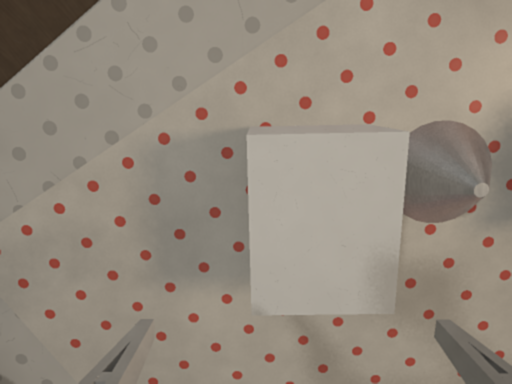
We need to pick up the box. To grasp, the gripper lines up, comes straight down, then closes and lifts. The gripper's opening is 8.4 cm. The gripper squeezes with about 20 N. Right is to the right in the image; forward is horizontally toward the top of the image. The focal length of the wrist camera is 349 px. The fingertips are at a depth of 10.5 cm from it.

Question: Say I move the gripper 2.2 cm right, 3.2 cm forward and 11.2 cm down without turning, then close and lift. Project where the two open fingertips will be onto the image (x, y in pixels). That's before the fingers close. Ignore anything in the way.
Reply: (243, 162) and (386, 162)

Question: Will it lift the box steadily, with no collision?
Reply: Yes.

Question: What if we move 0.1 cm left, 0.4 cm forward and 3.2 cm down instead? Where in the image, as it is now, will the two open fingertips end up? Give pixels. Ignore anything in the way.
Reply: (175, 266) and (393, 266)

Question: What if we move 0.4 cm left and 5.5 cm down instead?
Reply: (182, 252) and (367, 252)

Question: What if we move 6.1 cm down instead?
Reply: (192, 247) and (372, 247)

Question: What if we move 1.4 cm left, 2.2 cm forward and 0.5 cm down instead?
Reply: (106, 252) and (388, 252)

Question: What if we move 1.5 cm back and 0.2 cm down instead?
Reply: (159, 365) and (426, 366)

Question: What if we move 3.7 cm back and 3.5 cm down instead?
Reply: (185, 352) and (384, 353)

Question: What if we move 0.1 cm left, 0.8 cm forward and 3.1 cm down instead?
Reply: (174, 259) and (394, 259)
